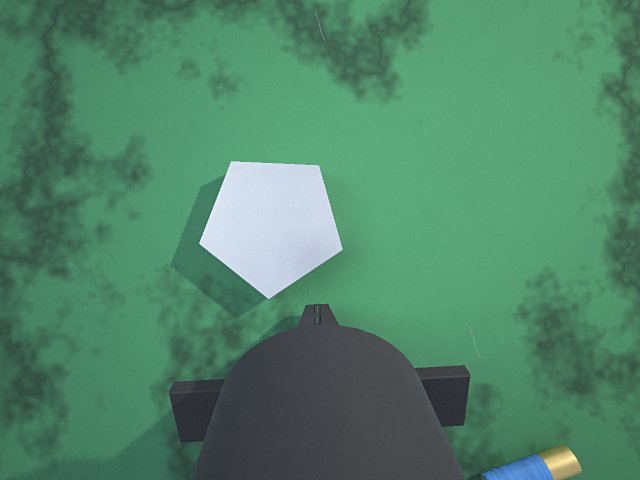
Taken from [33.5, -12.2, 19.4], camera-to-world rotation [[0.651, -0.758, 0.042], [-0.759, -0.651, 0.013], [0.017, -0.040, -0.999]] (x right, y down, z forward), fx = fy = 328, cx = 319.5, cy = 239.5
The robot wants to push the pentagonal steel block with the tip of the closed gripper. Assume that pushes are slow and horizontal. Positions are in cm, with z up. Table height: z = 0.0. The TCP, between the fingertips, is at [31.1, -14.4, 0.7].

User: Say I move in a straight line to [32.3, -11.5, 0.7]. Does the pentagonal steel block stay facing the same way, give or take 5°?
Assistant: Yes.

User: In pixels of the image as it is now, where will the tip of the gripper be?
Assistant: [292, 259]

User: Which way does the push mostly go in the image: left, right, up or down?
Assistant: up

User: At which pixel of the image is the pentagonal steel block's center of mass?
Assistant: [273, 224]
